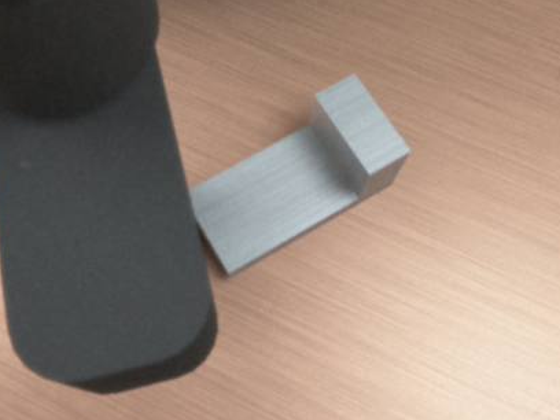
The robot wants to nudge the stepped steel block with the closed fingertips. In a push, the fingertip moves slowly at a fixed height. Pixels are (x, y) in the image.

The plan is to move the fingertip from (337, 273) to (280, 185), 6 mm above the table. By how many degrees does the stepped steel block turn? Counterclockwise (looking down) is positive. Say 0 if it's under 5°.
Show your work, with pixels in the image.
In the image, it goes mostly up.
The center of mass is at (314, 170). Projected to the push's height, it's at (312, 175).
The push's line passes left of the center of mass.
Pushing up, left of the center of mass, turns it clockwise.
Answer: -38
